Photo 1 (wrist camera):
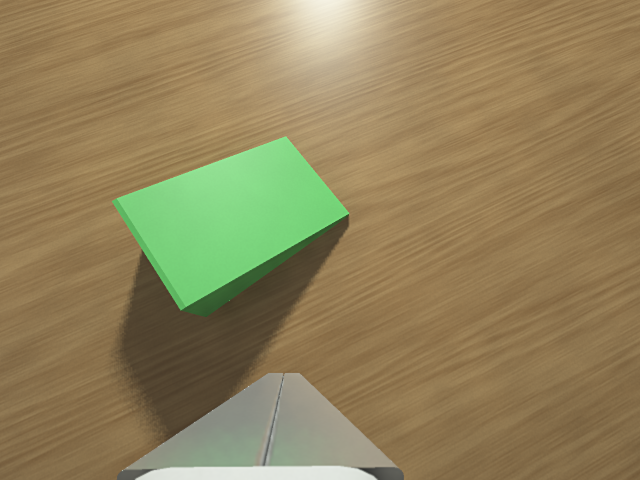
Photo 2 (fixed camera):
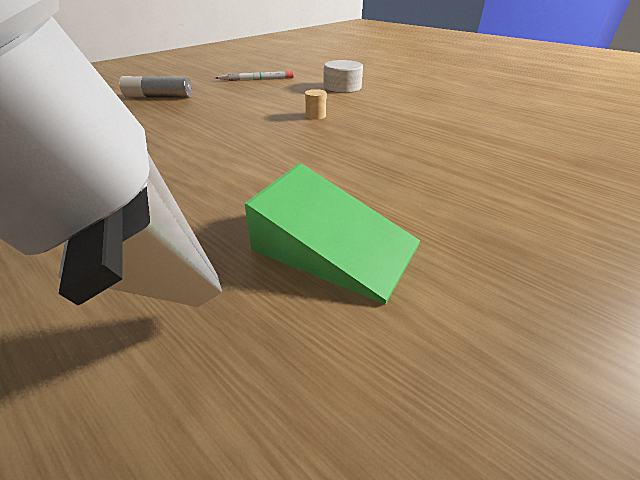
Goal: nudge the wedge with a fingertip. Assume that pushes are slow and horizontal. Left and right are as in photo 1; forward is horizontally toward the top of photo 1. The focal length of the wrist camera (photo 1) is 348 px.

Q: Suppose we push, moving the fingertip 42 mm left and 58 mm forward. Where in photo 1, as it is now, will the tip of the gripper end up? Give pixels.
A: (186, 235)

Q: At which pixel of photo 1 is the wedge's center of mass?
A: (224, 227)

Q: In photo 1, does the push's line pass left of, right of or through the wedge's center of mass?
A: Left of it

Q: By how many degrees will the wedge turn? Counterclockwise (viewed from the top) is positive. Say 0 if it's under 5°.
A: -35

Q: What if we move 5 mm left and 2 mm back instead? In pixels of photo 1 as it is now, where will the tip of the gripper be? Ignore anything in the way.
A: (269, 393)

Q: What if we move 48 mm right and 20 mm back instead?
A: (418, 449)
